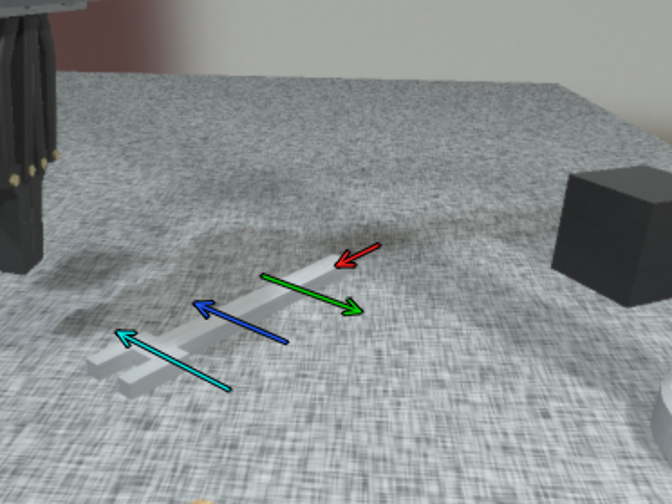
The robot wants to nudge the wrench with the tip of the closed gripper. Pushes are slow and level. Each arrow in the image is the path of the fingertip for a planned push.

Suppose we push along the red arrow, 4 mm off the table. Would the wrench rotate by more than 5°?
No

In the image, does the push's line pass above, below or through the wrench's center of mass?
Through it

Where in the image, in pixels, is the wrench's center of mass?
[235, 316]

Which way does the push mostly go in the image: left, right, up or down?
left
